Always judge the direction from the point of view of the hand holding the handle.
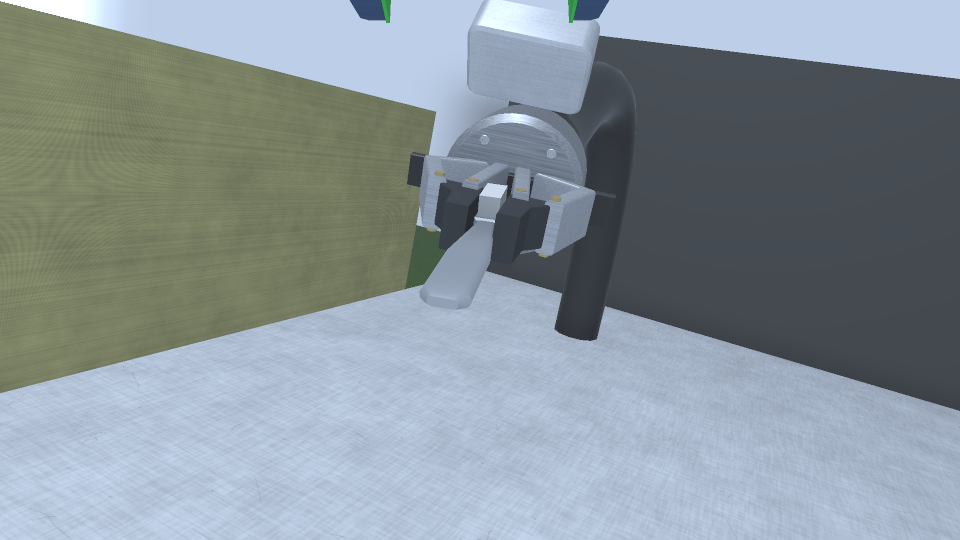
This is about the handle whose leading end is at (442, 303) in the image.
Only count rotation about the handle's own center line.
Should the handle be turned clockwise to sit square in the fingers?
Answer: no
